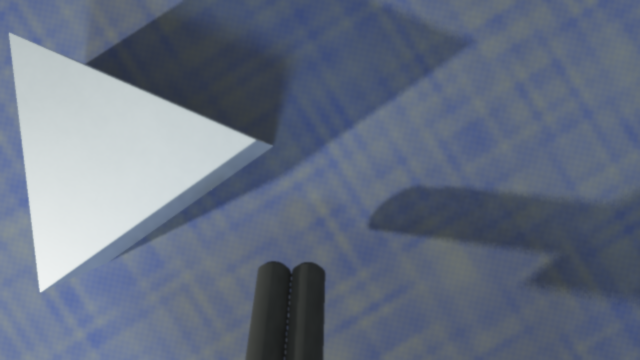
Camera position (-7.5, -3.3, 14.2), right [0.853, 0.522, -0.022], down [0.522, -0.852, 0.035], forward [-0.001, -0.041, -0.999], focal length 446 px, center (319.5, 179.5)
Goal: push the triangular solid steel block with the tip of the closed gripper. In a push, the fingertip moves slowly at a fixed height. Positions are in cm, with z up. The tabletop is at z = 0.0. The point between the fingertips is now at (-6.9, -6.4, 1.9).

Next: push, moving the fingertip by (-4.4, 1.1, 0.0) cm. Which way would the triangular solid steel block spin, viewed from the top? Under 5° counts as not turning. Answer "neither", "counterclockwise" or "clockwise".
counterclockwise

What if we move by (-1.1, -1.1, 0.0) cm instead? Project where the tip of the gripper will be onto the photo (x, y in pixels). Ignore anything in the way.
(236, 279)
